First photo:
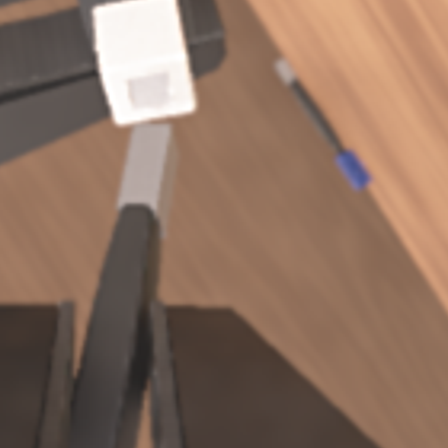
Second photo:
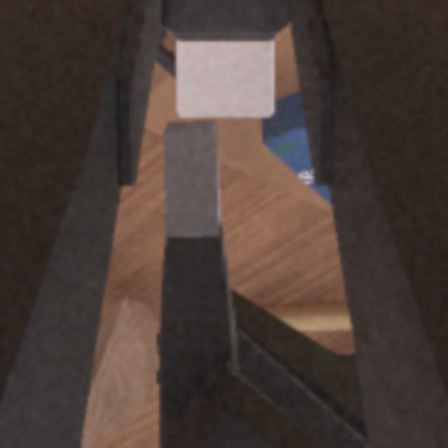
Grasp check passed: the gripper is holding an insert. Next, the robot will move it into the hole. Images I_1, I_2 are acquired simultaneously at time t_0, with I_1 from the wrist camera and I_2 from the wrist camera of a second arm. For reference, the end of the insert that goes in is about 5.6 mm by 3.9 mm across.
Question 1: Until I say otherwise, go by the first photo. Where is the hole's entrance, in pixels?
(150, 92)
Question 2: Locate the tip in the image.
(157, 137)
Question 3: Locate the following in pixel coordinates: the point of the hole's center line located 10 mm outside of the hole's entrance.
(163, 175)
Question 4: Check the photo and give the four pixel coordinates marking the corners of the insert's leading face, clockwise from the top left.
(134, 121), (171, 123), (179, 152), (143, 151)
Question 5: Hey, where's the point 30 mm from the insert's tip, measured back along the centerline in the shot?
(105, 418)
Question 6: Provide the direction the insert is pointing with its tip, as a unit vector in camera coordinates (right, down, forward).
[0.17, -0.81, 0.57]
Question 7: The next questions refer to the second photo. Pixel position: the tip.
(190, 125)
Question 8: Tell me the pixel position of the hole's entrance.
(225, 96)
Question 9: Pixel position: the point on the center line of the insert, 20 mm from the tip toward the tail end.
(197, 333)
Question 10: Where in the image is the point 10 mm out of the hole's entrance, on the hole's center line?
(225, 183)
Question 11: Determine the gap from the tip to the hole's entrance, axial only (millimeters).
3 mm
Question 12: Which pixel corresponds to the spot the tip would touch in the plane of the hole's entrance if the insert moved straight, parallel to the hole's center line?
(190, 97)
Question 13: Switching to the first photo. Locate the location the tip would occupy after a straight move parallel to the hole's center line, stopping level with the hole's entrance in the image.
(152, 112)
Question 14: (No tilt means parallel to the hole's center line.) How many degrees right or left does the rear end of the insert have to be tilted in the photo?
16° right.
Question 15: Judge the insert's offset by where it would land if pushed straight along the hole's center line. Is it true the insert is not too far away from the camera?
No
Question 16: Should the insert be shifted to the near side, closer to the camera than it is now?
Yes
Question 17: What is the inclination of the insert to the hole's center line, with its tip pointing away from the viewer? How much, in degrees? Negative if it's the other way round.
2
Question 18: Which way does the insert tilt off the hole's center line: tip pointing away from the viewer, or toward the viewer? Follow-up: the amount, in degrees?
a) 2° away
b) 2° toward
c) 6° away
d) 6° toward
a
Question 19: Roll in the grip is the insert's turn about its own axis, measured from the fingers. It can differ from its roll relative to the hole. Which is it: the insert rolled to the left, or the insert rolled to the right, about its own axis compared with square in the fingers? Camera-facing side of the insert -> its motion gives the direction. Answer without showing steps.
Left
